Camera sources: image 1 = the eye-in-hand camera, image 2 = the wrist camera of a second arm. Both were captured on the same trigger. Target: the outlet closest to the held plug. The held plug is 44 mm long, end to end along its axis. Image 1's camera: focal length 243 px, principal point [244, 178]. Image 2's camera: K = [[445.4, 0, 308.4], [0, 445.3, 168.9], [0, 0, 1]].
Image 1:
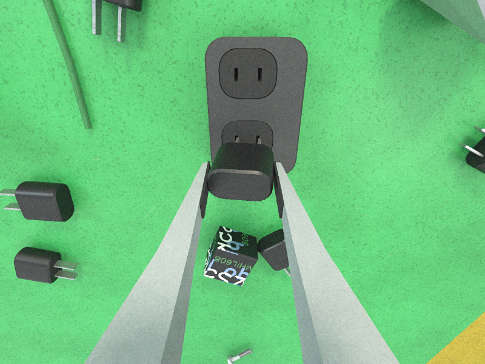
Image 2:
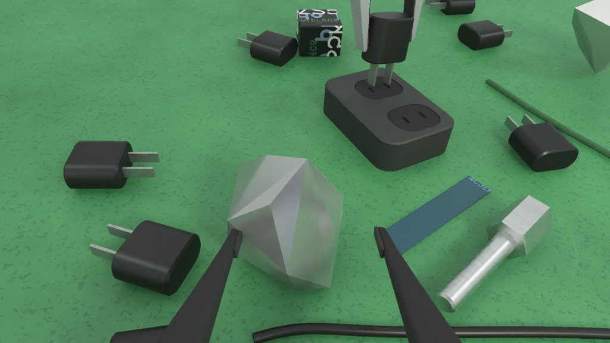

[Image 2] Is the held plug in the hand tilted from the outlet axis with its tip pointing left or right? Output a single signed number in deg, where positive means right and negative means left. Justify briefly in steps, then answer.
Tip at [378, 84]
30 mm back along its center line: [387, 38]
If it were straight, that would be at [386, 41]
The difference has a component of 0.8 px right
At about 1.64 px/mm, that's 0.8 / 1.64 = 0.5 mm
Its tail end leans asin(0.5 / 30) = 1° that way, so its tip points left
Answer: -1
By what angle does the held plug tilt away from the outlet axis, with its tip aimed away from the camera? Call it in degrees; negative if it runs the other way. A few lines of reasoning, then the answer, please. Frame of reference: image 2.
If it were straight, the held plug would be seen about 60° from end-on
It's seen about 70° from end-on
Its tail end leans 70 - 60 = 10° away from the camera, so its tip points towards the camera
Answer: -10
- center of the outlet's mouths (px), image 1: [247, 141]
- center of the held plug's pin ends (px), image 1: [248, 142]
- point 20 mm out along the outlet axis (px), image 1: [248, 153]
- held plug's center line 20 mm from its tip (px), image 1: [244, 159]
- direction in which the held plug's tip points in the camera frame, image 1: [0.12, -0.57, 0.81]
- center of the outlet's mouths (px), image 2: [378, 87]
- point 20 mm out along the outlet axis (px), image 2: [383, 60]
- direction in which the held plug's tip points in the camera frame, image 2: [-0.10, 0.84, 0.53]
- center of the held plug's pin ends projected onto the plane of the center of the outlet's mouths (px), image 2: [378, 88]
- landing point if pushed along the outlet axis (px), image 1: [248, 140]
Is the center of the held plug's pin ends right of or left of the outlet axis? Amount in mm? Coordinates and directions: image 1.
0.7 mm right
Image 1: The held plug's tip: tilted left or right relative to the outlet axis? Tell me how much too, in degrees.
8° right
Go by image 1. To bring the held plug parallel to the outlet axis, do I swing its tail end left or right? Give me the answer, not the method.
right
